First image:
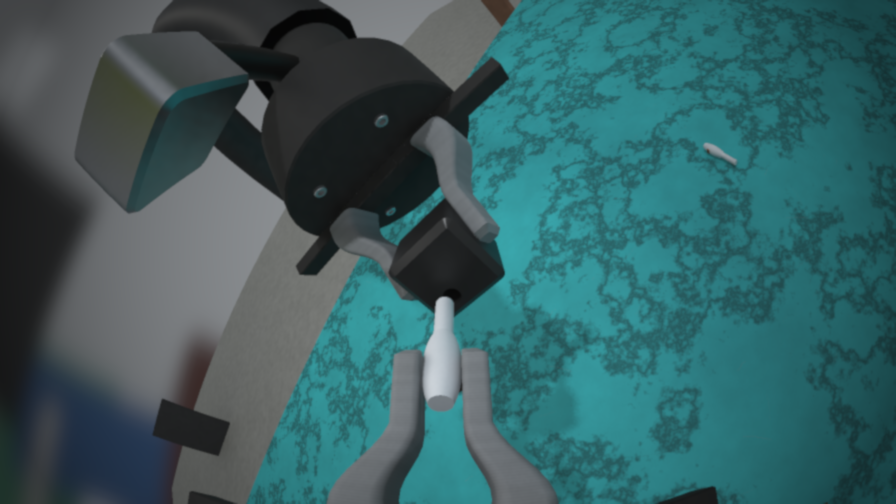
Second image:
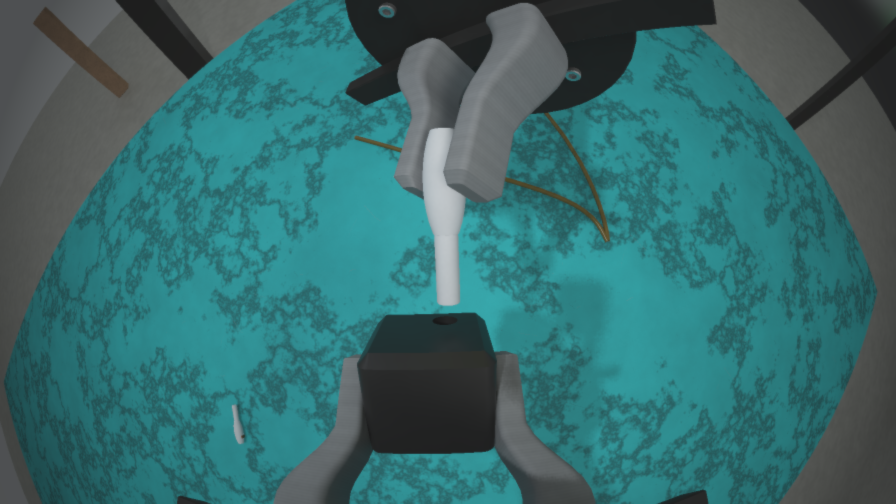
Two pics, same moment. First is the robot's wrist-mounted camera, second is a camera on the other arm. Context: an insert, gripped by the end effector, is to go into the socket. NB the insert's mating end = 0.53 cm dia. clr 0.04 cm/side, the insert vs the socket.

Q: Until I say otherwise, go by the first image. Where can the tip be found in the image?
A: x=444, y=303
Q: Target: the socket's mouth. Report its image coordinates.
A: x=451, y=296
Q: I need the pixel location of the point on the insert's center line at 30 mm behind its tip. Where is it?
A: x=441, y=374
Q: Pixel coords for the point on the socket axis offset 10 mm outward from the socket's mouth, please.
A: x=451, y=314
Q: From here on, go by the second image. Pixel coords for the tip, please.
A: x=448, y=302
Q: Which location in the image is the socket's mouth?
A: x=445, y=320
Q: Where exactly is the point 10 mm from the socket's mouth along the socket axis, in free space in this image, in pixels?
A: x=443, y=280
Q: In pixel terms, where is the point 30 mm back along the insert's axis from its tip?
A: x=443, y=170
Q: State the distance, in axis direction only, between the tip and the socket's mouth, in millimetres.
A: 5 mm
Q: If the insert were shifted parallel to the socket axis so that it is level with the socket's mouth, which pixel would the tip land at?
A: x=449, y=323
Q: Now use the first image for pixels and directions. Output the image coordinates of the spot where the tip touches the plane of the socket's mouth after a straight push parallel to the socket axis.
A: x=445, y=294
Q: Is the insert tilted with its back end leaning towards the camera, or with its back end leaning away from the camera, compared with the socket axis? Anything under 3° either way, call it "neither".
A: neither
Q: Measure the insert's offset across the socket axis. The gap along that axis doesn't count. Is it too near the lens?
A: Yes
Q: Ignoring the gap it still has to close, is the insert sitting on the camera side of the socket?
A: Yes
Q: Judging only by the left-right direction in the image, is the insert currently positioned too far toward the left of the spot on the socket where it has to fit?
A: Yes
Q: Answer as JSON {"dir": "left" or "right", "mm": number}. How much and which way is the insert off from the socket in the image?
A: {"dir": "left", "mm": 2}
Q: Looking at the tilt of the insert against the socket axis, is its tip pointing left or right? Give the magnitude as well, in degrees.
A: 0°
